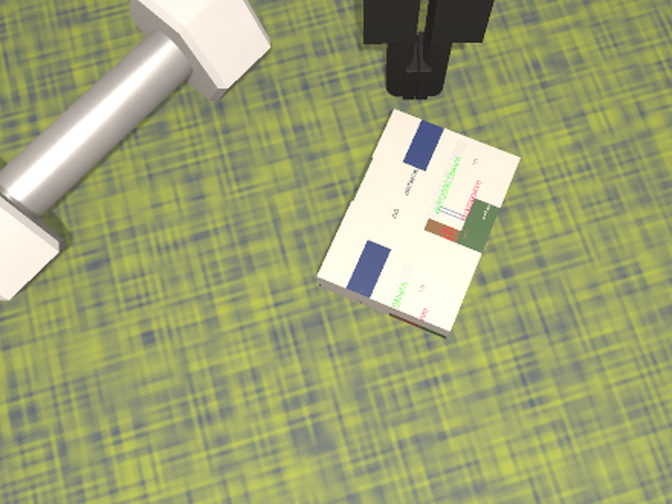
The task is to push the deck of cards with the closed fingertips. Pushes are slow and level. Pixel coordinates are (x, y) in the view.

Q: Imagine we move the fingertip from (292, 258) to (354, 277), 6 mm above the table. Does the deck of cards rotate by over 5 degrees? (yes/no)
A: yes
